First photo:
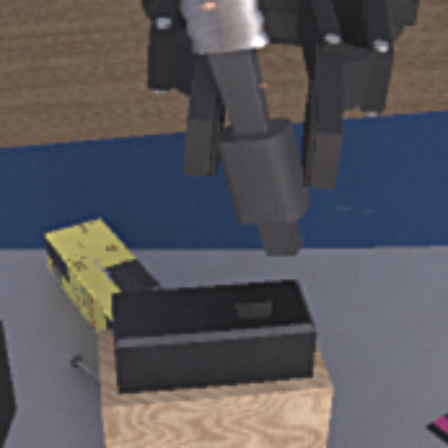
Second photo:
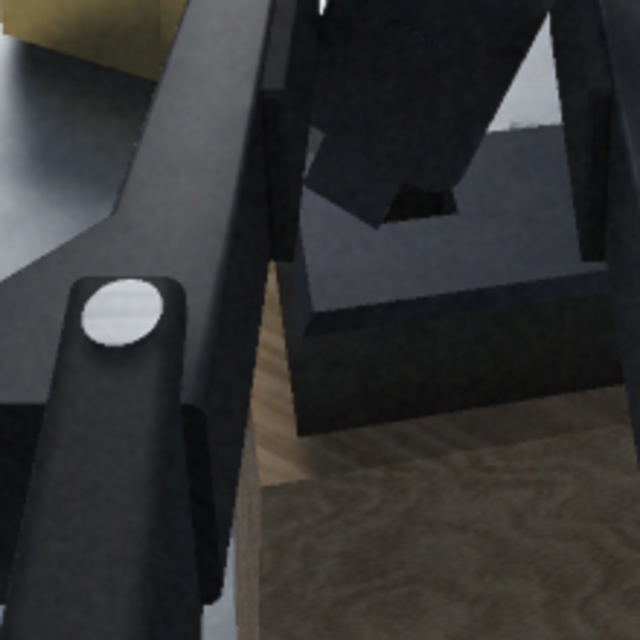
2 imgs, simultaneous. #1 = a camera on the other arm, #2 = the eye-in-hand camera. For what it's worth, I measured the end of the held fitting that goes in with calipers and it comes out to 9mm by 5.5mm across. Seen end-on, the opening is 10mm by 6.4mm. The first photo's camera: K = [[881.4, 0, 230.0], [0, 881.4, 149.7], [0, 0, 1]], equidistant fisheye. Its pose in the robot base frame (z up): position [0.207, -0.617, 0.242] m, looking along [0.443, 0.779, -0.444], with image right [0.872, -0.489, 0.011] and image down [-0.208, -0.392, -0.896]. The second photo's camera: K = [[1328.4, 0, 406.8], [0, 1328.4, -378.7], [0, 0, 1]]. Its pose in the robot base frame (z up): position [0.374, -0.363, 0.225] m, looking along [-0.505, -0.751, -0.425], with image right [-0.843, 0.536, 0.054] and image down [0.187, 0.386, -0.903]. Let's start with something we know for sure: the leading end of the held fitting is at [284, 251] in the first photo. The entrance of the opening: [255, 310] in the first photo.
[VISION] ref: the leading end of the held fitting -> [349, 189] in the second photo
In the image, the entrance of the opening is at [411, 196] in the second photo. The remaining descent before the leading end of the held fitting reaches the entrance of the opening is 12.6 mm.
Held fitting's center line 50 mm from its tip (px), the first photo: [239, 81]
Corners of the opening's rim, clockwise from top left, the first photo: [235, 304], [271, 301], [276, 315], [239, 318]
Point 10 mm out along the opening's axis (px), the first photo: [256, 280]
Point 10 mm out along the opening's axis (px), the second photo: [416, 133]
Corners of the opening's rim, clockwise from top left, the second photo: [364, 179], [446, 169], [459, 213], [374, 224]
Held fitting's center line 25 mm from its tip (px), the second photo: [426, 25]
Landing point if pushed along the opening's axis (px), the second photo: [345, 273]
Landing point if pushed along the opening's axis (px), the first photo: [282, 288]
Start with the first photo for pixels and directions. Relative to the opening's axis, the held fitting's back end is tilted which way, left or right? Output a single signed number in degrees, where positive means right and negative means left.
-15
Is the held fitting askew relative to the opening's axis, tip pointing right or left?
Right
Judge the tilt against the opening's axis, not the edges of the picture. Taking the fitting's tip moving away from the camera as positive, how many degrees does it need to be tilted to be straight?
3°
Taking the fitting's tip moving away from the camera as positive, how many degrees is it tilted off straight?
-3°
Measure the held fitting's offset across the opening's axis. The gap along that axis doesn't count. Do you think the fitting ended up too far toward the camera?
No
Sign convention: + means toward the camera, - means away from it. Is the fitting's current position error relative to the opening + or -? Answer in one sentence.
The error is -.
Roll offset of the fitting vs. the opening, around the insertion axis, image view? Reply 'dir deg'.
cw 33
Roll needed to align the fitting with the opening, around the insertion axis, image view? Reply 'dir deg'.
ccw 33
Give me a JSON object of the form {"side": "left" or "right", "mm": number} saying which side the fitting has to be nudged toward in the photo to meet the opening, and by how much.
{"side": "left", "mm": 7.1}
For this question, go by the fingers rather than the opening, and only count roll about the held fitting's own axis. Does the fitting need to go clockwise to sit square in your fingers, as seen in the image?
No
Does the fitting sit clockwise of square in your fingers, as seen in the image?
Yes
